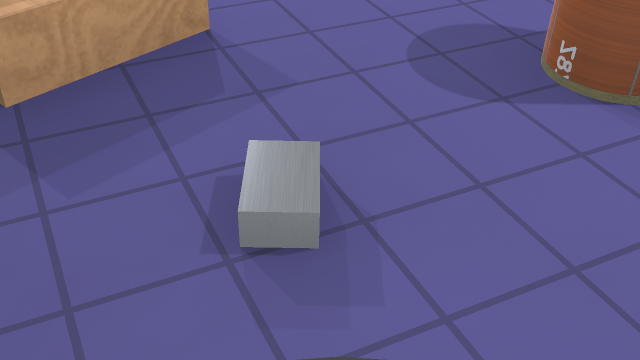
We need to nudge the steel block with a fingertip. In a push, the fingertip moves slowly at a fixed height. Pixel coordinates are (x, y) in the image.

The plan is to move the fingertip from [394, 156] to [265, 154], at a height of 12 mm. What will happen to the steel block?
It slides, and turns counterclockwise by about 40° (seen from above).
